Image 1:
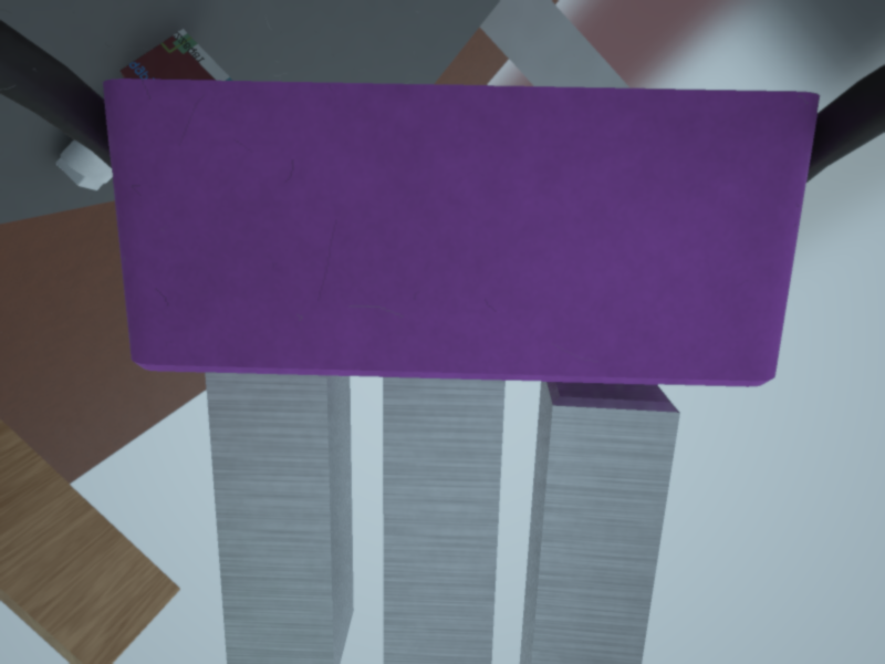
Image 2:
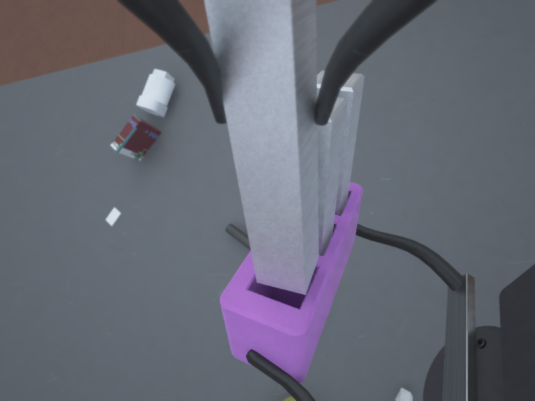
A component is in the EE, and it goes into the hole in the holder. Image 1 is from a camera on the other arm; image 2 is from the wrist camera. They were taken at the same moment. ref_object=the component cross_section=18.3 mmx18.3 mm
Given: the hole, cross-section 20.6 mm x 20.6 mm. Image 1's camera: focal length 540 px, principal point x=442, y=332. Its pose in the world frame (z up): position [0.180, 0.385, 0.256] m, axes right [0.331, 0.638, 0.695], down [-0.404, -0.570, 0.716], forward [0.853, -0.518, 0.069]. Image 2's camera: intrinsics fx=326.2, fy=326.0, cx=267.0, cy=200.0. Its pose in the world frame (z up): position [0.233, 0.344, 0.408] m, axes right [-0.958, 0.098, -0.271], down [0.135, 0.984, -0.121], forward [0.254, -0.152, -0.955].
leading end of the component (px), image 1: x=604, y=379
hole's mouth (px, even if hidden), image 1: x=608, y=357
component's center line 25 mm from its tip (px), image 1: x=589, y=513
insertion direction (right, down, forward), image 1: [0.02, -0.98, -0.21]
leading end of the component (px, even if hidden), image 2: x=288, y=271
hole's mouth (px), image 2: x=283, y=277
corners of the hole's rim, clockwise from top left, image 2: x=270, y=250, x=318, y=265, x=299, y=308, x=247, y=288
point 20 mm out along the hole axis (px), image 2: x=283, y=240
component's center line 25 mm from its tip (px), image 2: x=284, y=220
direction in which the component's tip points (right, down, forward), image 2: [0.10, 0.80, 0.60]
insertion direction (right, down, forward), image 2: [0.04, 0.78, 0.62]
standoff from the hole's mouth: 3.3 mm
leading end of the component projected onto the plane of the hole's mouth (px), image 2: x=288, y=276
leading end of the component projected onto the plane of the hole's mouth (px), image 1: x=606, y=360

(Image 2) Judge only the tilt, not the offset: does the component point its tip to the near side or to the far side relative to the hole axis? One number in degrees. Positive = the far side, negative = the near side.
-1

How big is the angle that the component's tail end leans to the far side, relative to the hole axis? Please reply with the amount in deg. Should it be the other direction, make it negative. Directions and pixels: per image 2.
1

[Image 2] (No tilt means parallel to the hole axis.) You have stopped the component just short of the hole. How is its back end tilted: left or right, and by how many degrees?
Left, 3°

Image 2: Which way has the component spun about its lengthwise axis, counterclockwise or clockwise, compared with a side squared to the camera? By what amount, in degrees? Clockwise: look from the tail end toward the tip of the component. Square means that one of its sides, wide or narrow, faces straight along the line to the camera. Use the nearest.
23° clockwise

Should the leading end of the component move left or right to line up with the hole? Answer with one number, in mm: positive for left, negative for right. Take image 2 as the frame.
1.9

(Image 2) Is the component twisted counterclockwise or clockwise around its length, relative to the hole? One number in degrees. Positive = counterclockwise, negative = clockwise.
4

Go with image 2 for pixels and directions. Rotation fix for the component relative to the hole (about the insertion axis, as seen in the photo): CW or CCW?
CW

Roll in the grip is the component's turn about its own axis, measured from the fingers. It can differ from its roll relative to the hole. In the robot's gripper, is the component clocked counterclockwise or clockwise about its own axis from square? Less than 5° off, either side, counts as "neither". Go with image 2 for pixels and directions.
clockwise

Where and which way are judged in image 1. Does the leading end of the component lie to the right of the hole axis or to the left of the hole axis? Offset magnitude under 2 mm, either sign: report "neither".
neither

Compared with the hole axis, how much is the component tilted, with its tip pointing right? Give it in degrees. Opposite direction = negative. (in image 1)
1
